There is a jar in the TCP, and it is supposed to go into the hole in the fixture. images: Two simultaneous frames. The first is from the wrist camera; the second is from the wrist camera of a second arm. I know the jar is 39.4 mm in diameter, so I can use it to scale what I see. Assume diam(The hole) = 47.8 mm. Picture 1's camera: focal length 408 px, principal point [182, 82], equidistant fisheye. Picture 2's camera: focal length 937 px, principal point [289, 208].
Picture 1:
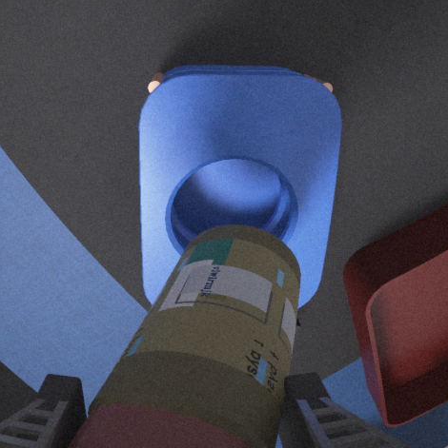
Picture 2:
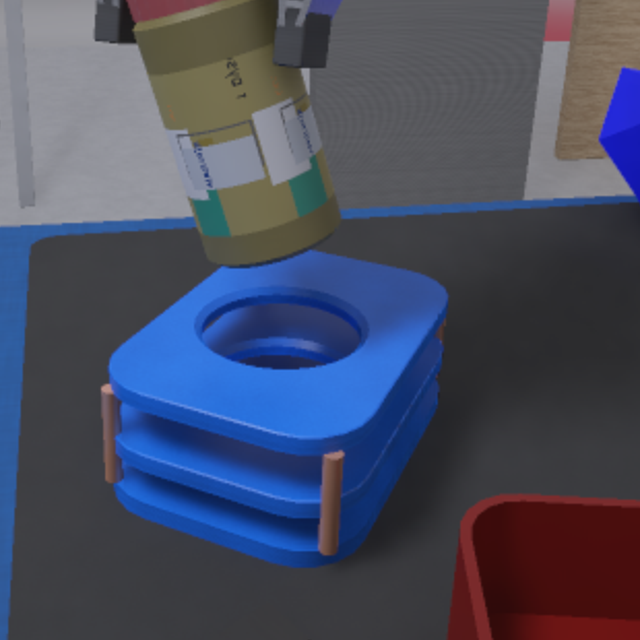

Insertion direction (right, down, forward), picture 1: [0.00, -0.13, 0.99]
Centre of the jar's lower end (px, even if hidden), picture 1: [240, 272]
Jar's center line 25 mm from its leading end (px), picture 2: [250, 157]
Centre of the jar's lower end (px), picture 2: [275, 241]
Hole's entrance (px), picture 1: [232, 219]
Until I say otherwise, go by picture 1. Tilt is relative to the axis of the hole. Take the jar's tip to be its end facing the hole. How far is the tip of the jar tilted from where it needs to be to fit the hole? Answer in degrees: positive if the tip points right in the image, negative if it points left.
+18°
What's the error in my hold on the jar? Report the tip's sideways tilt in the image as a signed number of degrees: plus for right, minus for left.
18°
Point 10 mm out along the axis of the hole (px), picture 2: [282, 293]
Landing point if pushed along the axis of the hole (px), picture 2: [273, 332]
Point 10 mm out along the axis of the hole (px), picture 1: [235, 231]
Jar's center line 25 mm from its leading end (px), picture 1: [223, 323]
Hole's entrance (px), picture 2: [281, 324]
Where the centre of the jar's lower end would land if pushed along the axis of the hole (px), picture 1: [231, 231]
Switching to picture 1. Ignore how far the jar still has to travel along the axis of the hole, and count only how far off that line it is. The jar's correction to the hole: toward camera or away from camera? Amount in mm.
Toward camera, 5 mm.
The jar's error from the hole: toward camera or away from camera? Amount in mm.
Away from camera, 5 mm.
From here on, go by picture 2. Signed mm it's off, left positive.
2 mm
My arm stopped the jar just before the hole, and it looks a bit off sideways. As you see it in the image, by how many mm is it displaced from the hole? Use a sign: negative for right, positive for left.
+2 mm
